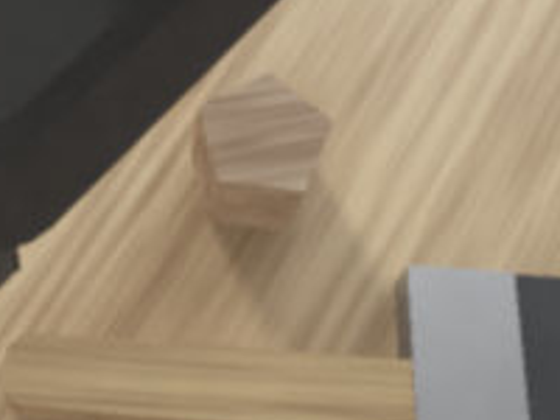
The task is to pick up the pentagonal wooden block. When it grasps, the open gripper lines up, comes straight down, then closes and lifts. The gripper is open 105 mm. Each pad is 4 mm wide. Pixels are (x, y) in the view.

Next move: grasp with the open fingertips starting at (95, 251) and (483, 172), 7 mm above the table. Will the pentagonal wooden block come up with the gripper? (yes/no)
no
